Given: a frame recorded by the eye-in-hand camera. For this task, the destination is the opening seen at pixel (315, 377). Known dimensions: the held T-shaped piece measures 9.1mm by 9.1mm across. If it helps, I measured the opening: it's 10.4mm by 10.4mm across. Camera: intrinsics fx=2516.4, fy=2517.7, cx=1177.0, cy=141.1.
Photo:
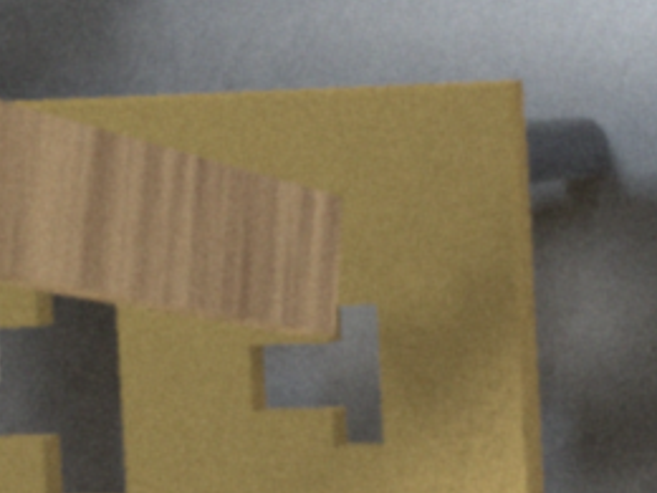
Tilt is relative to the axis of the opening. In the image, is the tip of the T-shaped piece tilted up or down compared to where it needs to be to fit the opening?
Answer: down
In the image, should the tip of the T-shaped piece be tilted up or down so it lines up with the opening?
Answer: up
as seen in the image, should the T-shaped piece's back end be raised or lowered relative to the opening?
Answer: it should be lowered.
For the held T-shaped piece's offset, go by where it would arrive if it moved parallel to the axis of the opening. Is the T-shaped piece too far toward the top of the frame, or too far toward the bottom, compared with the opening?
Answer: Too far toward the top
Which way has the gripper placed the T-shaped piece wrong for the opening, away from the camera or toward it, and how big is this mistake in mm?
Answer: Toward the camera, 8 mm.
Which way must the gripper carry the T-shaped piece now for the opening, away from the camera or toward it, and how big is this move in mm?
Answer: Away from the camera, 8 mm.
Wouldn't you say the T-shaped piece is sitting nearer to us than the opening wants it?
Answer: Yes
